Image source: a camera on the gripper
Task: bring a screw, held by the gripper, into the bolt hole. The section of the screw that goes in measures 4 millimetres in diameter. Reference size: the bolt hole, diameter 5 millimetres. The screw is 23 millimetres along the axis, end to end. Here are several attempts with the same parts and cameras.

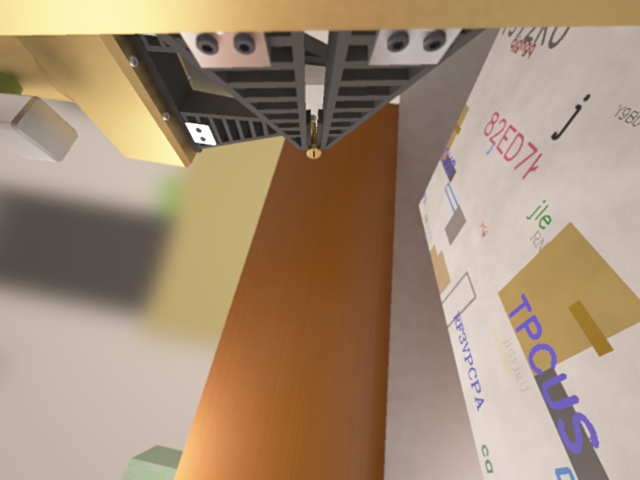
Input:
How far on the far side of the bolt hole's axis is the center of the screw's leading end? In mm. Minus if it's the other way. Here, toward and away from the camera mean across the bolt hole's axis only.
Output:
0.0

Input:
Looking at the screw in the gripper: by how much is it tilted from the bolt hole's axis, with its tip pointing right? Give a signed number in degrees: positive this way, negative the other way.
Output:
0

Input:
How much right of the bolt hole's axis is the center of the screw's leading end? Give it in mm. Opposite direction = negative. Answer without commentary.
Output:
0.0
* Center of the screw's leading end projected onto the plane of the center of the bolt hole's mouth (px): x=312, y=118

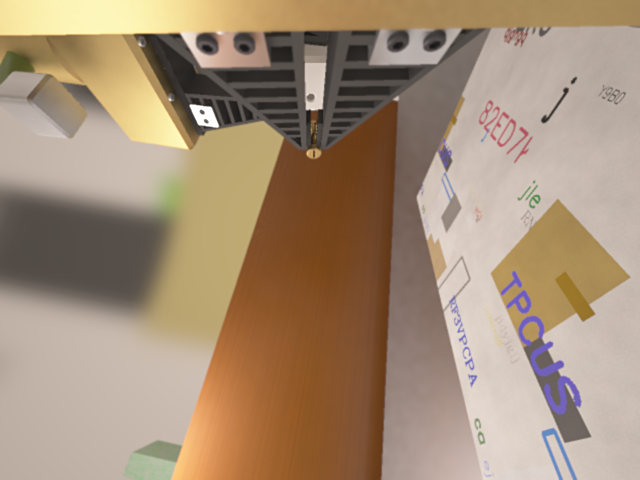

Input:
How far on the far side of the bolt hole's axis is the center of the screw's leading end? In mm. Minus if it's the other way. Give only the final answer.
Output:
0.0

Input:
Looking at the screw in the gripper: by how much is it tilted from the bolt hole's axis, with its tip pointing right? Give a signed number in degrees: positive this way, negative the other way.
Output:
0

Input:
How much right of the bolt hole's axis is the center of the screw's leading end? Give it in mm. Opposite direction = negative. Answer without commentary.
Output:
0.5
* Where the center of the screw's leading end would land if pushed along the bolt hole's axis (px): x=311, y=97

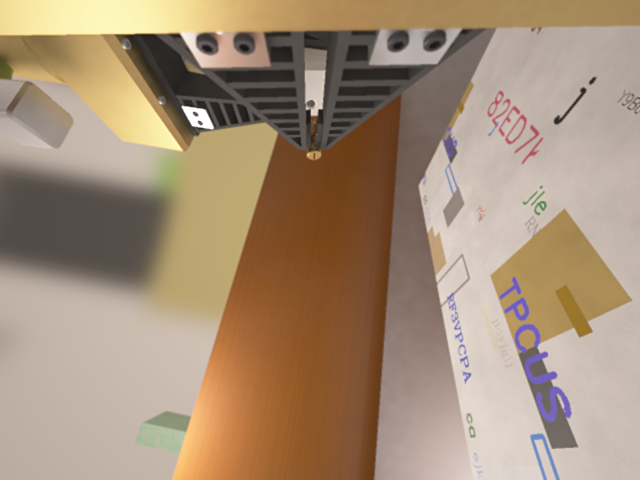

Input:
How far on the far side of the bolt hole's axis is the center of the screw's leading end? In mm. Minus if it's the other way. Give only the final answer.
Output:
2.5

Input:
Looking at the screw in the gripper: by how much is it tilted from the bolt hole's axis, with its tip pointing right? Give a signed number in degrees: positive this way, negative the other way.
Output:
-2
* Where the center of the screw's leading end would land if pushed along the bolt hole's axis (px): x=311, y=108

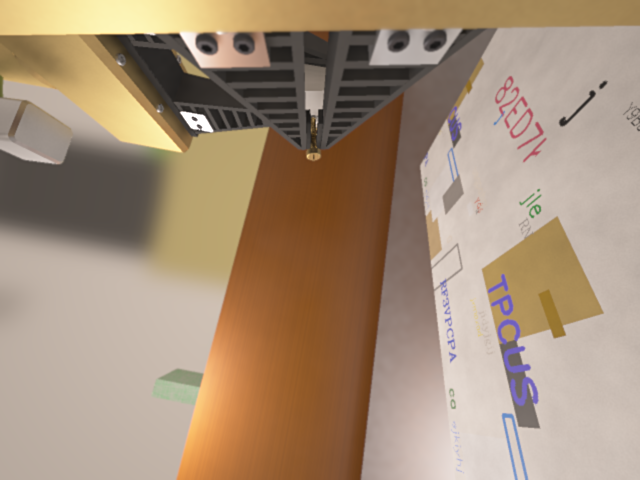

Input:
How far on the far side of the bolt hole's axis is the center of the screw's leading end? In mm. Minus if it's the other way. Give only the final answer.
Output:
-0.4

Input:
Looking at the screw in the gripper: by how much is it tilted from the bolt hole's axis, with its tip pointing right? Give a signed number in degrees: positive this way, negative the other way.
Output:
0

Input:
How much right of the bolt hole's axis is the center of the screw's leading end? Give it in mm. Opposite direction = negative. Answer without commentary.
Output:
-0.2
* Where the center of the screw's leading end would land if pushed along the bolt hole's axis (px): x=312, y=118

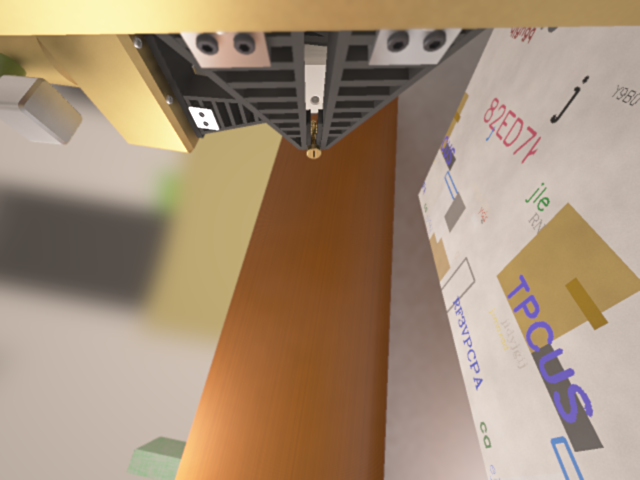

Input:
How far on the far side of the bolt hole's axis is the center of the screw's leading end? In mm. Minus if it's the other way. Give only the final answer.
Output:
3.1

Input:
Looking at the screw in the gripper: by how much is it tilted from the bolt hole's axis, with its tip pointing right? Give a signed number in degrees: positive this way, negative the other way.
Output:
0

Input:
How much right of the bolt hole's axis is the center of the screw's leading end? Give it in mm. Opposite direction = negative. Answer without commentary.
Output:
-2.3
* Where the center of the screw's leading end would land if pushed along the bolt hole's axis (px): x=311, y=105

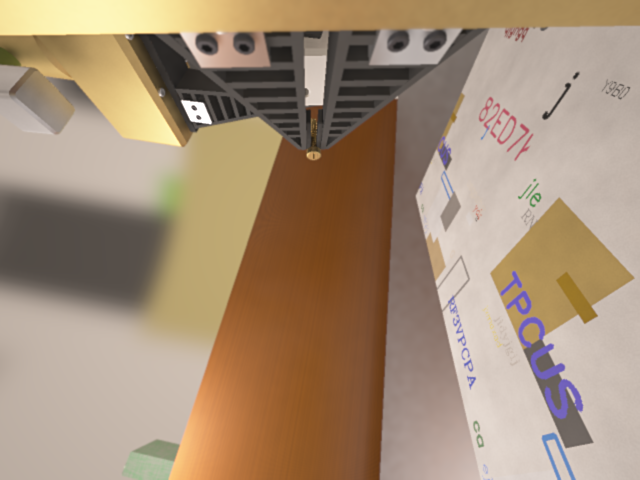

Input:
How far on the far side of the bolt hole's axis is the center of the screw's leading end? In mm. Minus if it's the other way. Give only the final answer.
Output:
2.6

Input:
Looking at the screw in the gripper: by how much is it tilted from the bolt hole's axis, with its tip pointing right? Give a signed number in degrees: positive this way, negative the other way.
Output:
1

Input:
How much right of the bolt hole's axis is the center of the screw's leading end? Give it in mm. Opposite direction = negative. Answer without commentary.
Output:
4.1
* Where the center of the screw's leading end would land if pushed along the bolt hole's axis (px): x=312, y=96

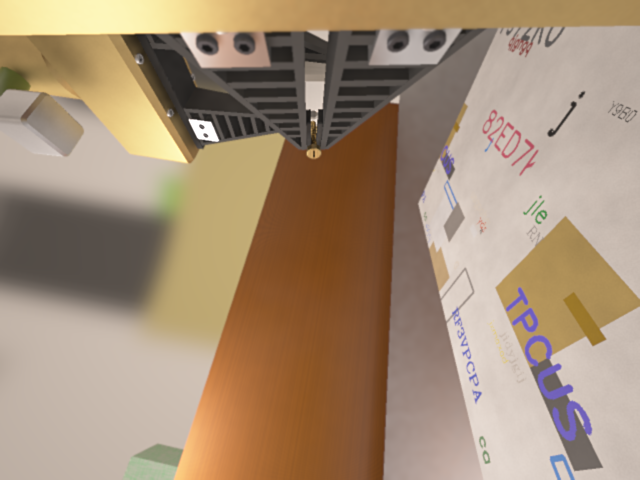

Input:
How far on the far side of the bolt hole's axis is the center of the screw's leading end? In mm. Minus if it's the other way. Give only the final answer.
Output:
-1.7

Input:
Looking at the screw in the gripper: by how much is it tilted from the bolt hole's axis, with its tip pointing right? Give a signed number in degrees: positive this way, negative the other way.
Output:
0

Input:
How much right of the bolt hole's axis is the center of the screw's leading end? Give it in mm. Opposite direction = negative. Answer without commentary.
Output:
-0.5
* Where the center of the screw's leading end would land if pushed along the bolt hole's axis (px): x=312, y=112

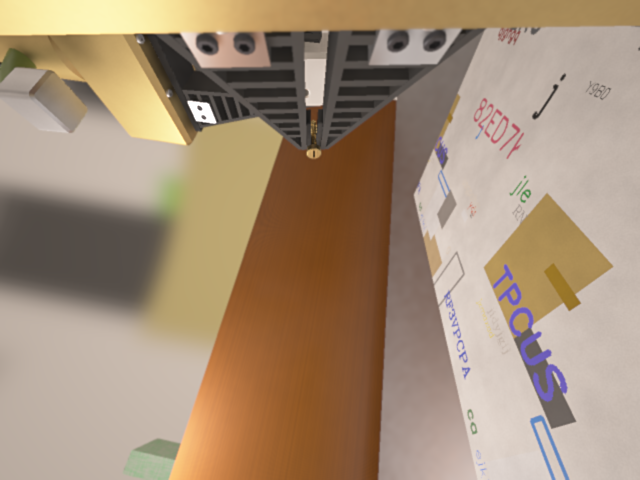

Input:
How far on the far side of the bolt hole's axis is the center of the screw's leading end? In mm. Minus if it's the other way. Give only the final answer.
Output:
-1.6

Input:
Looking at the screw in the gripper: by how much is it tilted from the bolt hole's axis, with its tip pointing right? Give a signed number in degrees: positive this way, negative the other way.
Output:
0

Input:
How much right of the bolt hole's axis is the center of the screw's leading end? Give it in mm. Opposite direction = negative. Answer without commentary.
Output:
4.0
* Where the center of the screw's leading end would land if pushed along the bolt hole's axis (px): x=311, y=90
